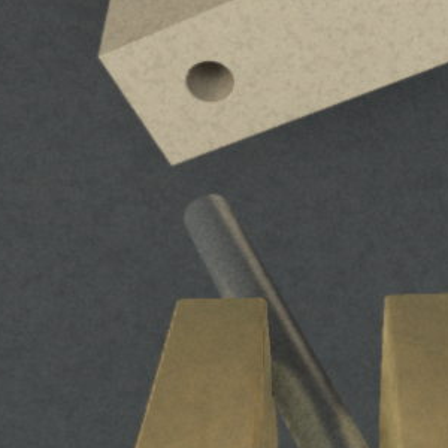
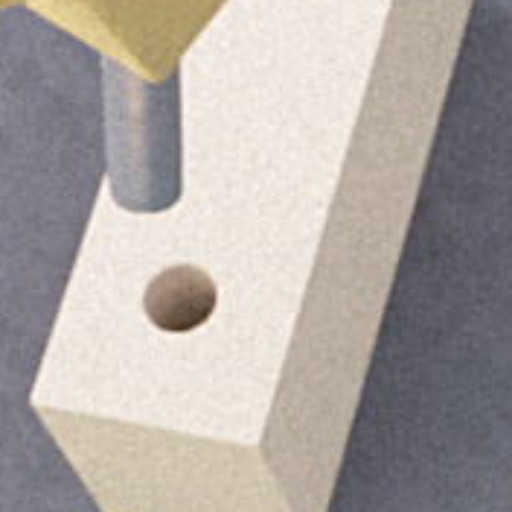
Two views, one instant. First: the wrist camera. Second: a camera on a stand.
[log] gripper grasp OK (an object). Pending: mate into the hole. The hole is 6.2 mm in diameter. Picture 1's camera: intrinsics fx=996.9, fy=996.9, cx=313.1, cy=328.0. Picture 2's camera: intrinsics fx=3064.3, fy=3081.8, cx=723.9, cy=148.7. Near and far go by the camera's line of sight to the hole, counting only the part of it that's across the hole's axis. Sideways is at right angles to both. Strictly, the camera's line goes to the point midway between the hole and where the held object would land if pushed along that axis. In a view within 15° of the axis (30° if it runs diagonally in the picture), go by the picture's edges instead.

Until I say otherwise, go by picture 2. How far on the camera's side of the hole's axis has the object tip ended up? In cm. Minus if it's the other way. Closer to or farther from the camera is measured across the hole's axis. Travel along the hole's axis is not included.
0.22
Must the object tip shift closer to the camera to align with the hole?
No
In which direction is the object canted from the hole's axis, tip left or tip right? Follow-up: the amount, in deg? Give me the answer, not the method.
17° left
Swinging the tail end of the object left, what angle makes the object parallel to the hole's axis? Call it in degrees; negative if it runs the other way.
17
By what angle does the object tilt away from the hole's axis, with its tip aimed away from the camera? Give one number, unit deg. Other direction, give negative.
-13
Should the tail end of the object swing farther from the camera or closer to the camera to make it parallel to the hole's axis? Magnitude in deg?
13° closer
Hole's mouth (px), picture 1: (210, 82)
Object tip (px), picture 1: (207, 214)
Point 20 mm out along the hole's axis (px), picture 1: (203, 180)
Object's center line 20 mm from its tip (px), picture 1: (266, 324)
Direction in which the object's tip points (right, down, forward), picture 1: [-0.38, -0.64, 0.67]
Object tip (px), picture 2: (146, 188)
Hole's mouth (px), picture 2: (180, 297)
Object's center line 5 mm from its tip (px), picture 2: (145, 140)
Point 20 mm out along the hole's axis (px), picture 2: (126, 190)
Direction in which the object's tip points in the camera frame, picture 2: [-0.11, 0.70, 0.70]
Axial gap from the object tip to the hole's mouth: 2.30 cm
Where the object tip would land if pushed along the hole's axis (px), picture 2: (207, 311)
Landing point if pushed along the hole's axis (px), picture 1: (214, 100)
